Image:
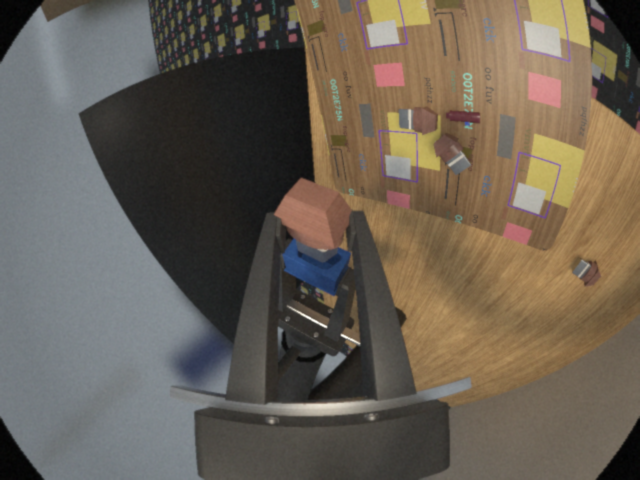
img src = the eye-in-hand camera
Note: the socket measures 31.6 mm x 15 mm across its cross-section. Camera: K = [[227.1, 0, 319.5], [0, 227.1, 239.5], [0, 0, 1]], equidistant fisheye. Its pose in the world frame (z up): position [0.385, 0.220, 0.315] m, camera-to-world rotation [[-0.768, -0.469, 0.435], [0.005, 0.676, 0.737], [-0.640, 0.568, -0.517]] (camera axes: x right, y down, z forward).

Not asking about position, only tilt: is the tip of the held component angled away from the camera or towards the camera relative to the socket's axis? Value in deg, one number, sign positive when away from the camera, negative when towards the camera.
0
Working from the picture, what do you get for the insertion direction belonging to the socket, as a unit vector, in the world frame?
[0.11, 0.99, -0.13]
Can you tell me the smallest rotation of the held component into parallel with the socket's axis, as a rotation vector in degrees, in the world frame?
[0, 0, 0]
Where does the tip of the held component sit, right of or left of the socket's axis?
left
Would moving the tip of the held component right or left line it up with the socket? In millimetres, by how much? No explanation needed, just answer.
1.5 mm right
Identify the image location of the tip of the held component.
(314, 250)
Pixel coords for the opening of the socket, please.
(316, 253)
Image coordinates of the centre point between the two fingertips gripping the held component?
(315, 219)
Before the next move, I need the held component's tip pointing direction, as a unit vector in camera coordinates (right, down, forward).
[0.00, 0.54, 0.84]
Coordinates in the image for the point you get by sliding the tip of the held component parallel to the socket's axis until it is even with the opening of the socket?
(314, 254)
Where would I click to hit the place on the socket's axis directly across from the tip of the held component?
(316, 249)
